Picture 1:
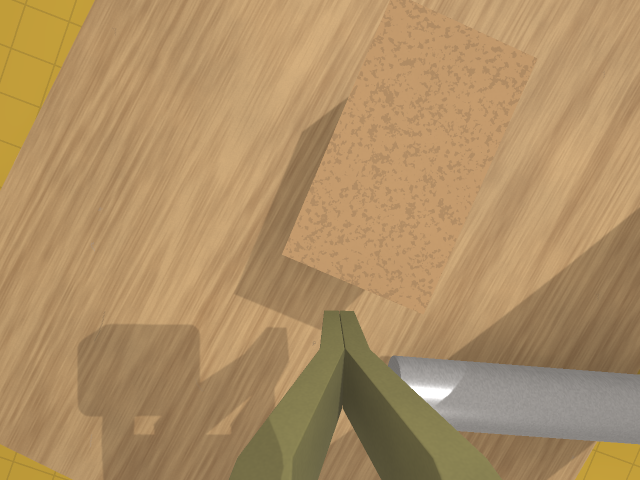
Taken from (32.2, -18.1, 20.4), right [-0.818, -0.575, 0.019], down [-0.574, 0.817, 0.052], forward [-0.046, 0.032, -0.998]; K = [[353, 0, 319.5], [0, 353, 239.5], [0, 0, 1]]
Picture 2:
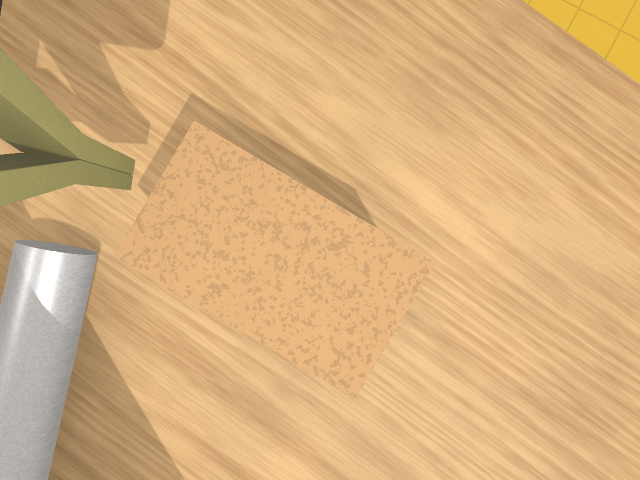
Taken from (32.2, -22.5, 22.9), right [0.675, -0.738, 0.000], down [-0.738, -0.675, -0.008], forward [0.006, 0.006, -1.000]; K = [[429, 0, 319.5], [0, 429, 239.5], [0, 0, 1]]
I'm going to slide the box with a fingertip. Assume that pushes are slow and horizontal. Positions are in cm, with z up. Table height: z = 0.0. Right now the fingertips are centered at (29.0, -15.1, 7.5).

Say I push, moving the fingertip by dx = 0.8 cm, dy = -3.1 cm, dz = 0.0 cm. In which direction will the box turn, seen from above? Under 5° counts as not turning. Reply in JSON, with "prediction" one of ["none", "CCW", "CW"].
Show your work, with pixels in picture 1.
The push goes from (338, 336) to (367, 256).
In picture 1, it goes mostly up.
The center of mass is at (383, 173). Projected to the push's height, it's at (401, 161).
The push's line passes through the center of mass.
Pushing up, through the center of mass, slides it with almost no turn.
Answer: {"prediction": "none"}

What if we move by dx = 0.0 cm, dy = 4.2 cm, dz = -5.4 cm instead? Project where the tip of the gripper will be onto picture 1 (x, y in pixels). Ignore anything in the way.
(285, 367)

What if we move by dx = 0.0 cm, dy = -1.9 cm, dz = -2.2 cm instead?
(359, 285)

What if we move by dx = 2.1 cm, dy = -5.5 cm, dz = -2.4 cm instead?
(367, 188)

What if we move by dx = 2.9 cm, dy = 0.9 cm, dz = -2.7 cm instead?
(270, 297)

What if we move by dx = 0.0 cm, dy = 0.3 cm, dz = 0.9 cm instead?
(335, 351)

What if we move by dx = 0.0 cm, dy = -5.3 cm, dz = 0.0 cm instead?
(420, 221)

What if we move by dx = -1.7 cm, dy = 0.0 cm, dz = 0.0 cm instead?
(375, 362)
